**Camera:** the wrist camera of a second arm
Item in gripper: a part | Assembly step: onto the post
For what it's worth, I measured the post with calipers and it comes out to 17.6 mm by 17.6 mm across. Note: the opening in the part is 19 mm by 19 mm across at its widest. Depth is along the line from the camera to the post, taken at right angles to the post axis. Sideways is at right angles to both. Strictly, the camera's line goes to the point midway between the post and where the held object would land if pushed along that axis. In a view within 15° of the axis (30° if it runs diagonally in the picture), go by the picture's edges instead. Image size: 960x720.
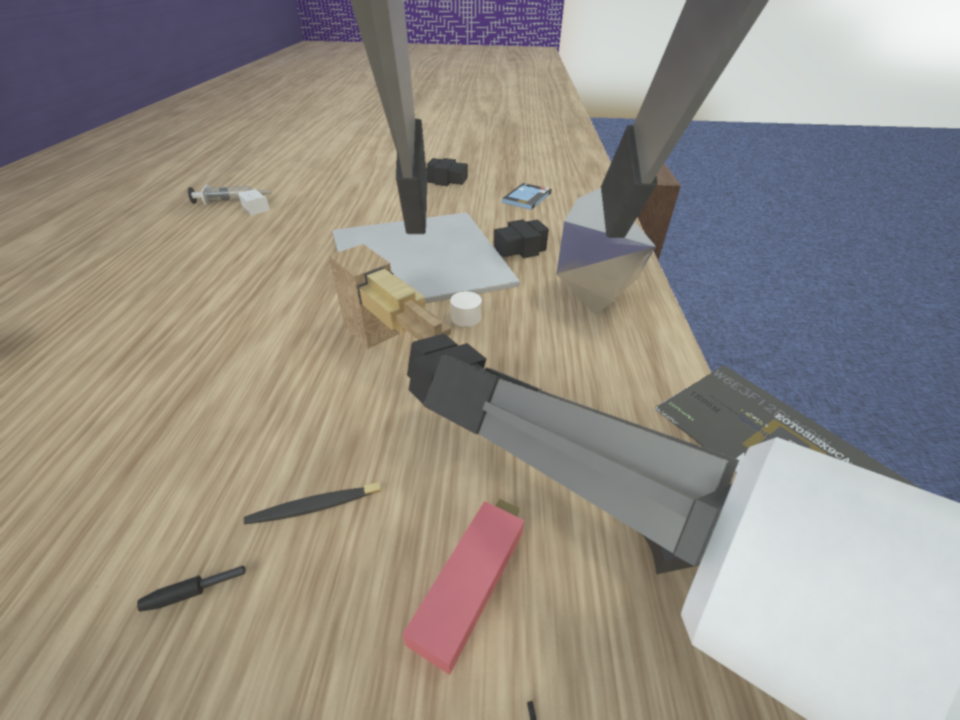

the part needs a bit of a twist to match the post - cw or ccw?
ccw
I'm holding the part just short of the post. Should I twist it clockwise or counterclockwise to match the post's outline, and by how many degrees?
Counterclockwise, 13 degrees.
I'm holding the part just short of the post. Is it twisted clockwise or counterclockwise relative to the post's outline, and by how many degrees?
Clockwise, 13 degrees.
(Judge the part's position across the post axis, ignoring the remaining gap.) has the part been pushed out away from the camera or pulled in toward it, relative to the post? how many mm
pulled in toward the camera, 6 mm
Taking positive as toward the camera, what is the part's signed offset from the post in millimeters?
+6 mm
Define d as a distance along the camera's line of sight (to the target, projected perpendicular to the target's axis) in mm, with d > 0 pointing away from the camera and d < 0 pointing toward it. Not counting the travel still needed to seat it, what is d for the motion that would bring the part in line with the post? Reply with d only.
6
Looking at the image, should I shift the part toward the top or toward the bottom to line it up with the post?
Shift it toward the top of the image.
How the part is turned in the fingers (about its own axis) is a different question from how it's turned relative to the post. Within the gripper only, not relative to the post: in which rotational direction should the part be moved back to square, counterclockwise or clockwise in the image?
Clockwise
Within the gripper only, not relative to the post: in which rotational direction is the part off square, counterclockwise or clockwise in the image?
Counterclockwise
